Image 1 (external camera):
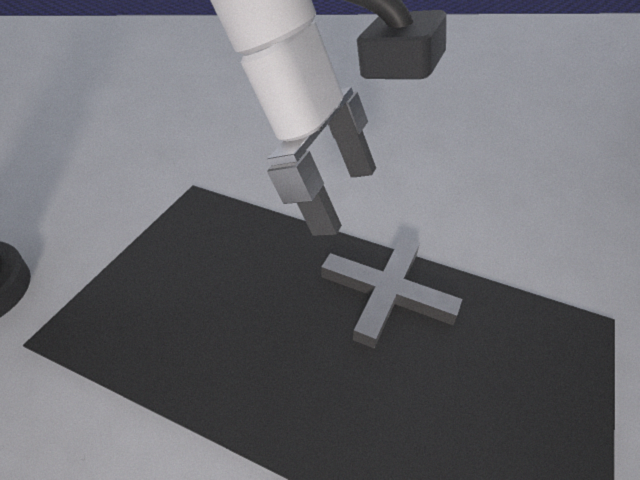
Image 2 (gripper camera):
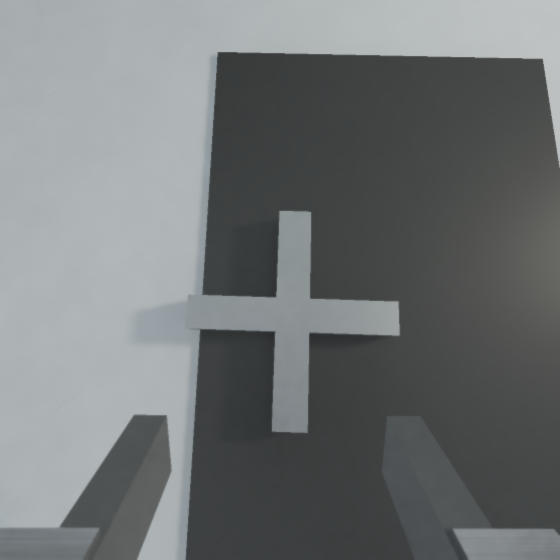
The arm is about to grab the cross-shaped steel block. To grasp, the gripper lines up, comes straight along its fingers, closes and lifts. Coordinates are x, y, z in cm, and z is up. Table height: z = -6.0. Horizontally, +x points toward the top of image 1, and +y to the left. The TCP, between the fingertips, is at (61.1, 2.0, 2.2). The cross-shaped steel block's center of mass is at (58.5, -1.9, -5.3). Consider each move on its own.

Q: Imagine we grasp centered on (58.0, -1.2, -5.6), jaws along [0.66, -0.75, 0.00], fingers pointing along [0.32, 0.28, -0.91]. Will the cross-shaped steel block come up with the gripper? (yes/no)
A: no

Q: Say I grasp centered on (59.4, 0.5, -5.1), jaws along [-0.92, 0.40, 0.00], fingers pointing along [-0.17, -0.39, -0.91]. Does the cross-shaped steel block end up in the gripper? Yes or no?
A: Yes

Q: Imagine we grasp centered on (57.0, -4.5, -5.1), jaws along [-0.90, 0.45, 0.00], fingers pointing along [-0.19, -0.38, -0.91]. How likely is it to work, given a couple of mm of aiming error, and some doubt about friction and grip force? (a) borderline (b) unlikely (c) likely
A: c

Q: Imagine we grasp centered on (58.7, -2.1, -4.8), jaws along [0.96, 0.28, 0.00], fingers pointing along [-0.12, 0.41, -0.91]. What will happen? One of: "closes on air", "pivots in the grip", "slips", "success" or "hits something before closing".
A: slips

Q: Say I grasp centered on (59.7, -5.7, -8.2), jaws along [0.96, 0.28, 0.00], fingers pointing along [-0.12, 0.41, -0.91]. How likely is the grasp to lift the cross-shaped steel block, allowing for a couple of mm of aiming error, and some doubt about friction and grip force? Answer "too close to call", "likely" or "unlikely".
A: unlikely

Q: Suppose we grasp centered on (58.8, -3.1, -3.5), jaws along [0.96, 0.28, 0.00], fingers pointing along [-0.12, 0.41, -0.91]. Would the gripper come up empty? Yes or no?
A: Yes

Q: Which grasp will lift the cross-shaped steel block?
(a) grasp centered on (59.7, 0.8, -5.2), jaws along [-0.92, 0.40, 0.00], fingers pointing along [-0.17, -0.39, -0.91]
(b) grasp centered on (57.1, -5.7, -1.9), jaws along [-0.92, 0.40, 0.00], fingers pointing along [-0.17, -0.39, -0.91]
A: (a)

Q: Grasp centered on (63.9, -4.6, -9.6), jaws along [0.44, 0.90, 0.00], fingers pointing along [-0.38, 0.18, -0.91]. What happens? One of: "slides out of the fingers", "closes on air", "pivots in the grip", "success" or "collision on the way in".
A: collision on the way in
